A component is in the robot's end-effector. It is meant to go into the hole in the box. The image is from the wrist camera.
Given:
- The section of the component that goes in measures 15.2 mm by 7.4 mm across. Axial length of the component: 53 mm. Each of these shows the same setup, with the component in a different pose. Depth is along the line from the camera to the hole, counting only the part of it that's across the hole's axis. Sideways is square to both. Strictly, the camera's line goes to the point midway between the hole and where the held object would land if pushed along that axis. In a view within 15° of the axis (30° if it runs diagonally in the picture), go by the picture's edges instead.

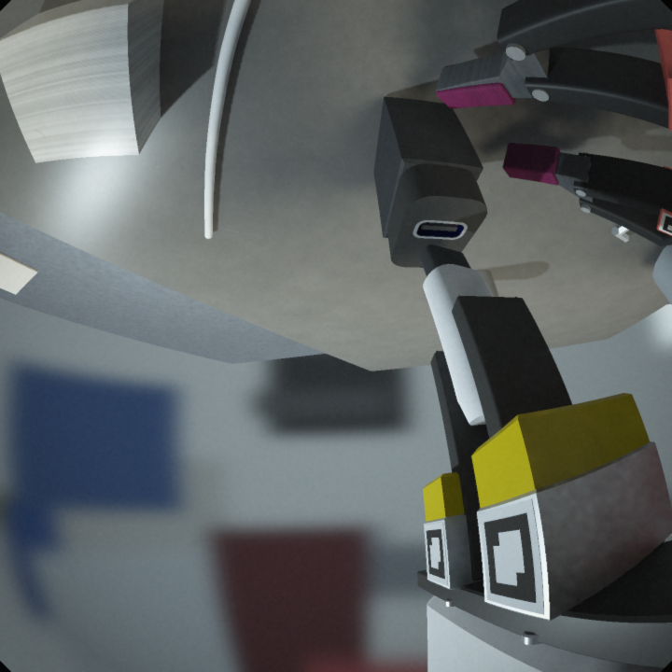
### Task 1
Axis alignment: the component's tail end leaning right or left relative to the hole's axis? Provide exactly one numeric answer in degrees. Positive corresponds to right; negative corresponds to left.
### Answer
10
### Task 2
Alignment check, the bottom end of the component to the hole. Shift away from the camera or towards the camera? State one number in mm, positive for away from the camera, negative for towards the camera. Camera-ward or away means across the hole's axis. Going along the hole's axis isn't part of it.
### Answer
-2.7
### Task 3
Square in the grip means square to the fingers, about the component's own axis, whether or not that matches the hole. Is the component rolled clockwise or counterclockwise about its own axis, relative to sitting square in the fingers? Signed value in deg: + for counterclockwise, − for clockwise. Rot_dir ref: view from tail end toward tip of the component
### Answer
-15

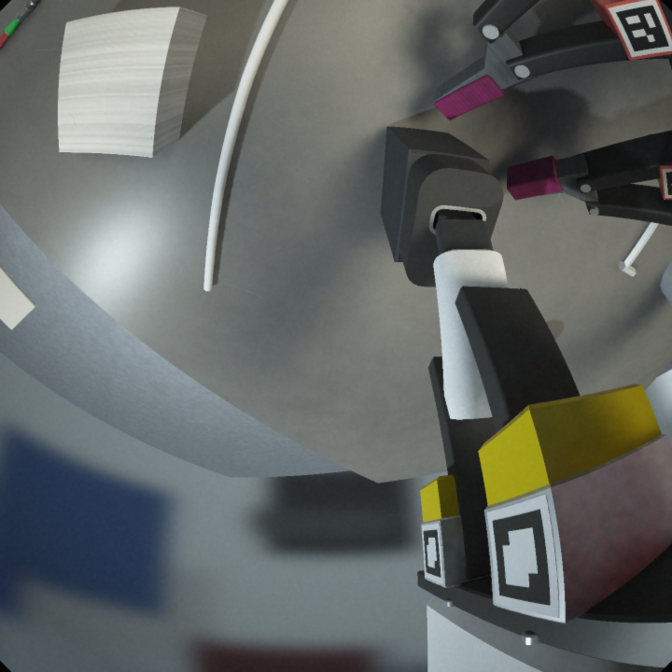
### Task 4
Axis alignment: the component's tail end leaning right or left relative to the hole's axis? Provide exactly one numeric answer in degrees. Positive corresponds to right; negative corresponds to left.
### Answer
-18
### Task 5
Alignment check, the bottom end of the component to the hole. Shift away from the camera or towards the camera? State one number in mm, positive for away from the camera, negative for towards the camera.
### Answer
-0.2
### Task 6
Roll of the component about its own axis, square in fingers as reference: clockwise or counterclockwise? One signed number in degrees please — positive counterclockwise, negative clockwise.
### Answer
9

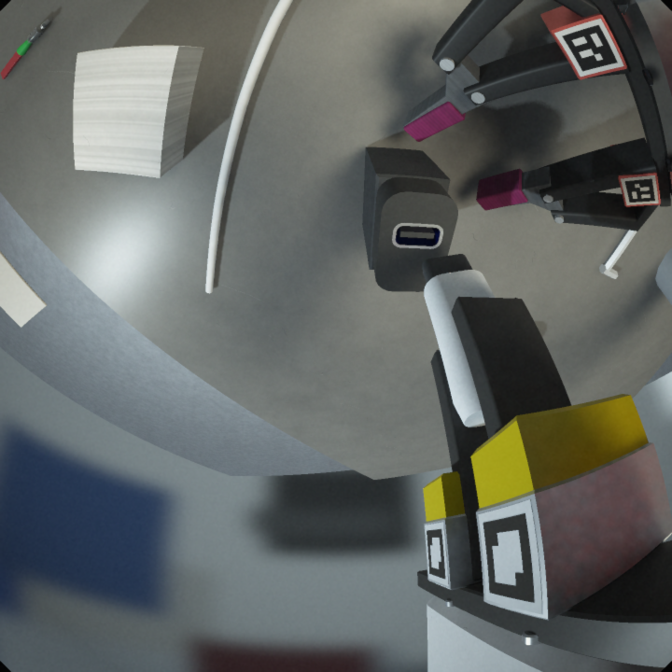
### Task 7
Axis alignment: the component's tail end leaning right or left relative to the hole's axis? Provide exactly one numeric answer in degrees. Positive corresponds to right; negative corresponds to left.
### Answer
0
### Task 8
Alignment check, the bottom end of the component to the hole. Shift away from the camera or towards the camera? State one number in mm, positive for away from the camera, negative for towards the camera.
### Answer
-7.1
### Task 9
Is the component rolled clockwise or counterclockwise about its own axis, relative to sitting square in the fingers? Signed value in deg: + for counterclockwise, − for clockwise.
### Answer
14

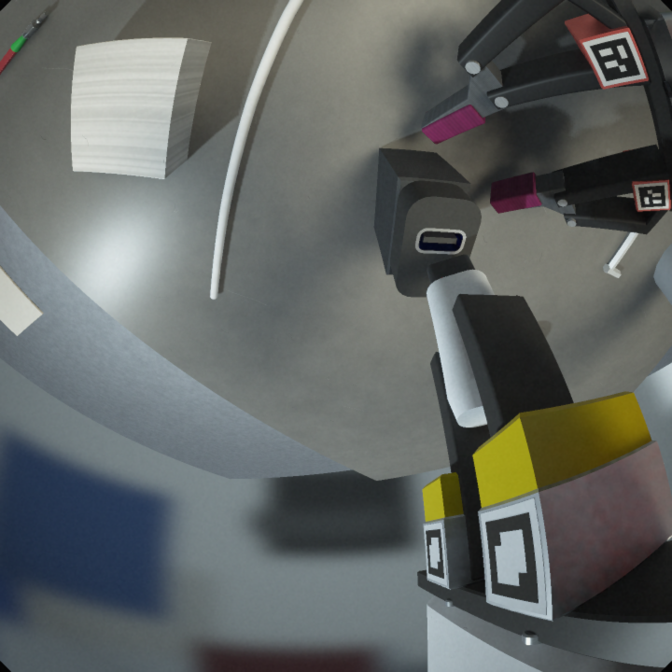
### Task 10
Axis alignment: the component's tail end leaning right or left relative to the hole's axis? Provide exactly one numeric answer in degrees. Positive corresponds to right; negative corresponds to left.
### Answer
-3
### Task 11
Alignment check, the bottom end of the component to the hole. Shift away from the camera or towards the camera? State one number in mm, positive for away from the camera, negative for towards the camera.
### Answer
-5.8
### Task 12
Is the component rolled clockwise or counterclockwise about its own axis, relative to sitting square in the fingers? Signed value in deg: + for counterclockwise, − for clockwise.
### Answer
27

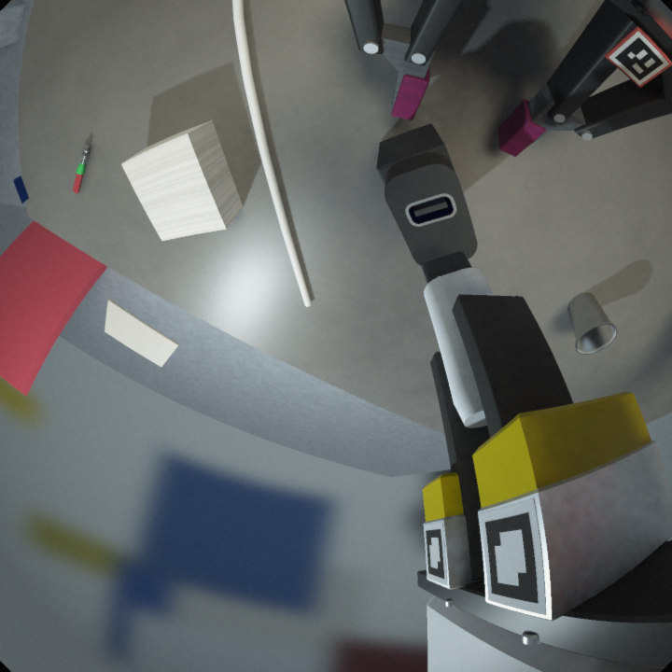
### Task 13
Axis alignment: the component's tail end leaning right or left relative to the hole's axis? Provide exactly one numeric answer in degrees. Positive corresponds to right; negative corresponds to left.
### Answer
10
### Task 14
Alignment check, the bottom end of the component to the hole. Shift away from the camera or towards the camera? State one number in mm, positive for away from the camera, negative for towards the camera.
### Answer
-11.6
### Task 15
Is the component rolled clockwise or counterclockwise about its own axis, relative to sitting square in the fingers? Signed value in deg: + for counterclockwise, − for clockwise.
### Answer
25

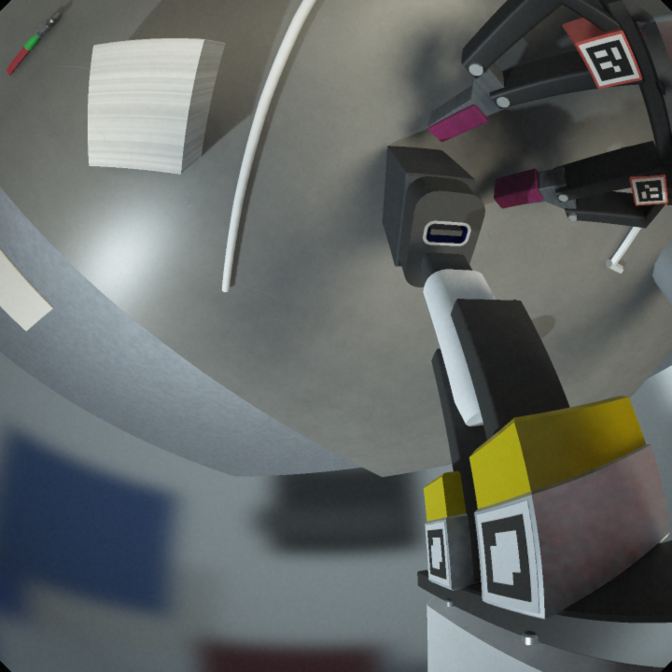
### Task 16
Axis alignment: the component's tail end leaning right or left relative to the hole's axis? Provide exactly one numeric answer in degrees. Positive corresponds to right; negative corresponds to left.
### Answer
0
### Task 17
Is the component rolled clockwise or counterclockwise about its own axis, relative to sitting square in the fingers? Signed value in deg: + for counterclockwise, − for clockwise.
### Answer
-1

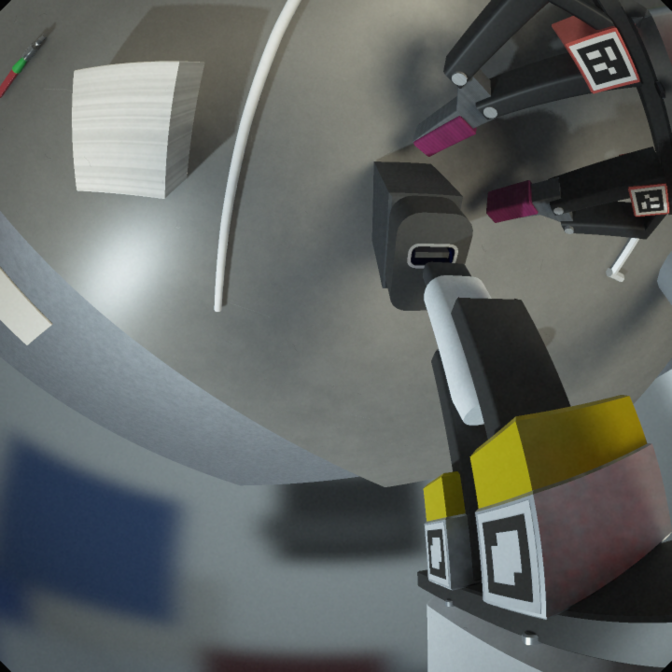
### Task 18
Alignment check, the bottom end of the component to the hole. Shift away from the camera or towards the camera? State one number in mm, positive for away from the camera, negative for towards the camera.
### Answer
-4.2
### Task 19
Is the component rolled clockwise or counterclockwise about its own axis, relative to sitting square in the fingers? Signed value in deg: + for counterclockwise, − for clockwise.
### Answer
1

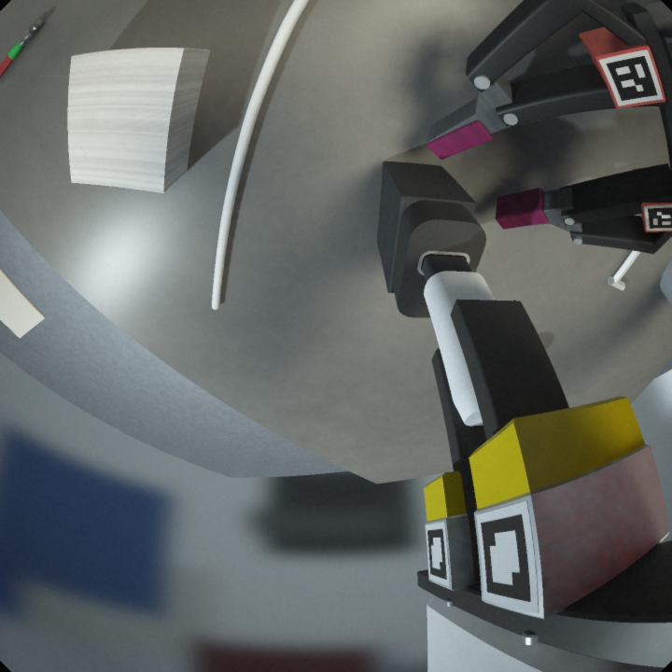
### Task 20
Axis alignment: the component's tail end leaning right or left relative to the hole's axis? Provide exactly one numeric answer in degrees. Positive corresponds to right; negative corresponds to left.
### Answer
0
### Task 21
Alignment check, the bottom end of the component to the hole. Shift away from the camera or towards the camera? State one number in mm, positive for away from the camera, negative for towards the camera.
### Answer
0.0
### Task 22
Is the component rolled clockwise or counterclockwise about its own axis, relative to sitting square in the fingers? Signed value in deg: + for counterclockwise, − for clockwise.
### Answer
0
